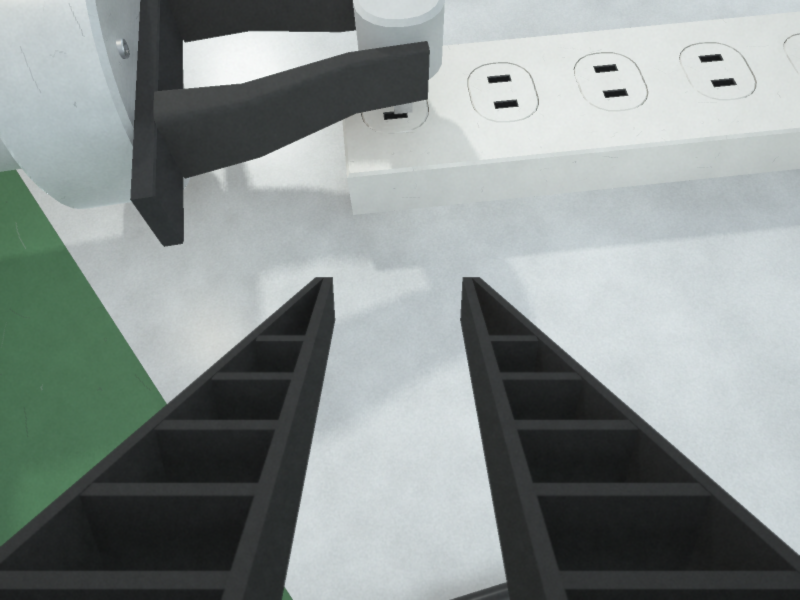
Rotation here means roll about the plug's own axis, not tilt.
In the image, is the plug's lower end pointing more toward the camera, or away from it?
away
